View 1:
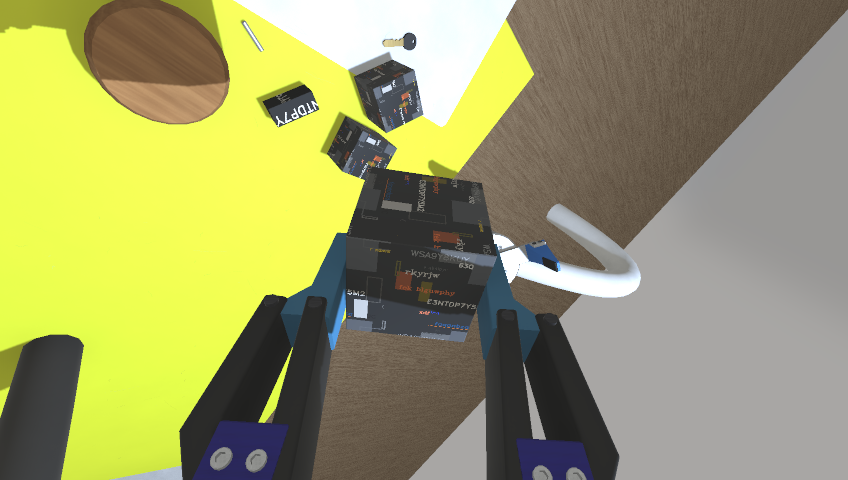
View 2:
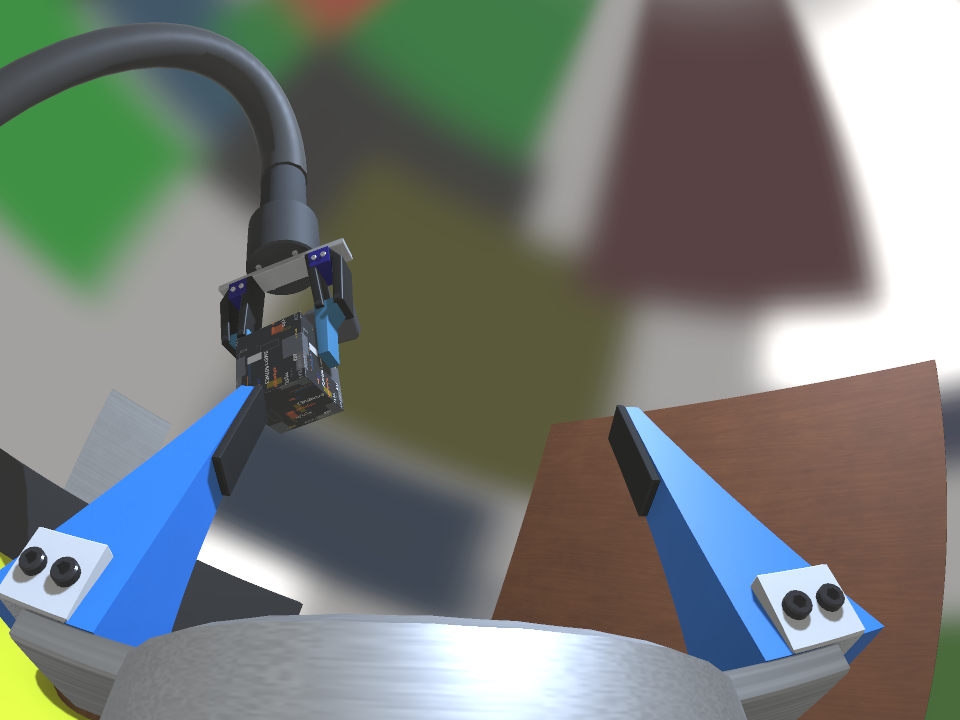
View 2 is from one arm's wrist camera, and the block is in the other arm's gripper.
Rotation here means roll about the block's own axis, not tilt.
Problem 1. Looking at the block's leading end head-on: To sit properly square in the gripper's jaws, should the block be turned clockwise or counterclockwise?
clockwise
